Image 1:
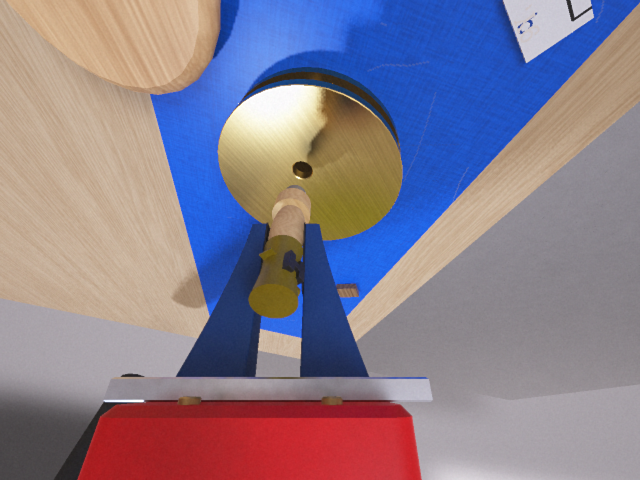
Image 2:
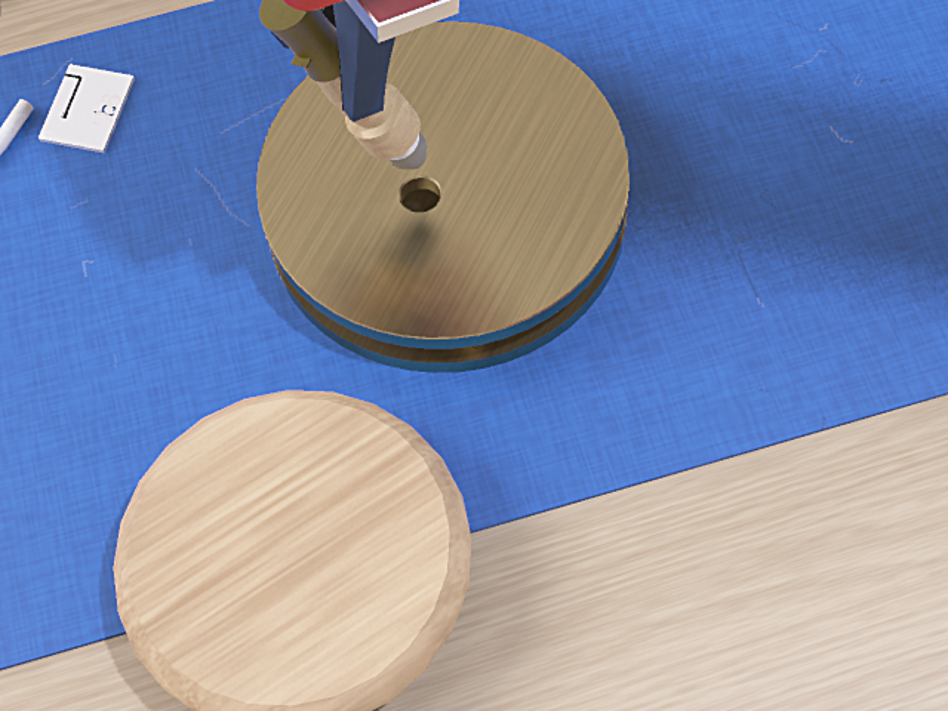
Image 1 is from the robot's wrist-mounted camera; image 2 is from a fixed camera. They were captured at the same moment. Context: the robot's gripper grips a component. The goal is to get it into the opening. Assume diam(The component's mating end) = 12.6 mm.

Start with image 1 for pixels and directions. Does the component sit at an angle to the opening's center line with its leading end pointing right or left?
Left
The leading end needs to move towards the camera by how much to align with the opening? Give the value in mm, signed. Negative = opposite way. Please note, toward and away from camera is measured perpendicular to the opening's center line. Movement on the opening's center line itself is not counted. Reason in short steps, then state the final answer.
Image 1: leading end at (295, 191), opening at (302, 170)
Image 2: leading end at (414, 158), opening at (420, 193)
Let g be the gap along the axis, d the offset away from image 1's camera, and s the offset to the right in image 1
s ≈ 0.0 mm
In image 1 it looks 12.6 mm out along the axis: 0.61 g + 0.79 d = 12.6
In image 2 it looks -0.1 mm across the axis (right is positive): 0.99 d - 0.1 s = -0.1
Solving: g = 20.8 mm, d = -0.1 mm
Final answer: -0.1
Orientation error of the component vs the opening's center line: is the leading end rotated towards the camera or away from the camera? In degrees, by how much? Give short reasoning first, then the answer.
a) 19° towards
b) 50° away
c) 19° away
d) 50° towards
If it were straight, the component would be seen about 42° from end-on
It's seen about 23° from end-on
Its back end leans 42 - 23 = 19° towards the camera, so its leading end points away from the camera
Final answer: c
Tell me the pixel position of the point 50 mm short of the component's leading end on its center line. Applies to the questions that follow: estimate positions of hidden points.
(286, 238)
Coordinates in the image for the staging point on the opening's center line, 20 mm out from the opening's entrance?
(296, 191)
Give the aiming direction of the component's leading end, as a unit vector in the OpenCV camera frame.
[0.00, -0.55, 0.83]
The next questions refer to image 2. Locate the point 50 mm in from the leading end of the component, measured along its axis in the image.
(343, 75)
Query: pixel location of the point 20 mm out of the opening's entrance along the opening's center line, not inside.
(415, 159)
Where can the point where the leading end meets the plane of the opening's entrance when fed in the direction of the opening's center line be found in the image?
(419, 194)
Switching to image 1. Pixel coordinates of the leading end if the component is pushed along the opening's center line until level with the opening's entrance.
(302, 170)
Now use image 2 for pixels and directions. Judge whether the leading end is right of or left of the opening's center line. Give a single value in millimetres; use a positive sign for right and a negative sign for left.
-0.1
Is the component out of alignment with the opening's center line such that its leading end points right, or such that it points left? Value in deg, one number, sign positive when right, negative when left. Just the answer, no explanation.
+19
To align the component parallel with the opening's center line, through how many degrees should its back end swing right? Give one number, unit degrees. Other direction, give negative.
+19
